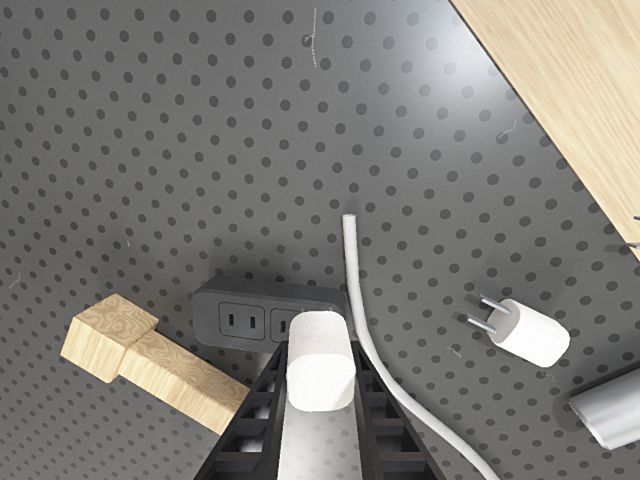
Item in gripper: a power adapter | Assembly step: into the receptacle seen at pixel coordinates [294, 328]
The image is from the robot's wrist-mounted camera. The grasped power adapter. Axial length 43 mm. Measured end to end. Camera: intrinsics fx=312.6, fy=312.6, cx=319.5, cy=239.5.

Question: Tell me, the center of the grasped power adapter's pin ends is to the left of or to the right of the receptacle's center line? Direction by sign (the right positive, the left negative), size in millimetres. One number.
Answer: 7.9

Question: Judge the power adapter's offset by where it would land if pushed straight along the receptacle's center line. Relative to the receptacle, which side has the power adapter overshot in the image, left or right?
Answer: Right

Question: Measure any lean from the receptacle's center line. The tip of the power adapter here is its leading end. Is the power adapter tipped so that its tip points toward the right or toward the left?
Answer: Its tip points toward the left.

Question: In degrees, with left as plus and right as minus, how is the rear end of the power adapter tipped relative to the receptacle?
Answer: -12°

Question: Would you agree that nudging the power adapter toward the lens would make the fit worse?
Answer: Yes

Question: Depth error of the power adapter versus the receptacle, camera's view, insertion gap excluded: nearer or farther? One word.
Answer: nearer

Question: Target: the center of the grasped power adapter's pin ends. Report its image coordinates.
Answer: (316, 313)

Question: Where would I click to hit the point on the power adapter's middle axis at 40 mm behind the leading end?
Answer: (321, 378)

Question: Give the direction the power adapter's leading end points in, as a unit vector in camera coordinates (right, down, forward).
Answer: [-0.05, -0.33, 0.94]

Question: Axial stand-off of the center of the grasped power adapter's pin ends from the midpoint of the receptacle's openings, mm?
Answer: 22.4 mm

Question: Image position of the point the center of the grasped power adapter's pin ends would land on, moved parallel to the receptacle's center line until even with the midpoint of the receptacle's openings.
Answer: (323, 292)

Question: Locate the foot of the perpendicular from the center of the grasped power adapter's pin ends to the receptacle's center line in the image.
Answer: (283, 352)

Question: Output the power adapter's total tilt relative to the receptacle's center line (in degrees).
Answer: 12 degrees
